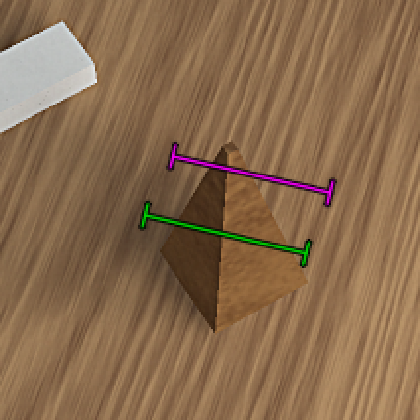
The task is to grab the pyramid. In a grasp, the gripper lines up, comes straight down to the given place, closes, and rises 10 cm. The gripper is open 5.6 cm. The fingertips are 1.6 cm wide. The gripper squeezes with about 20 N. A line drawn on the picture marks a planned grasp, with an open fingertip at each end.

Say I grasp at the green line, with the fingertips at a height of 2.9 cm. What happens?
It's held firmly, and lifts cleanly.
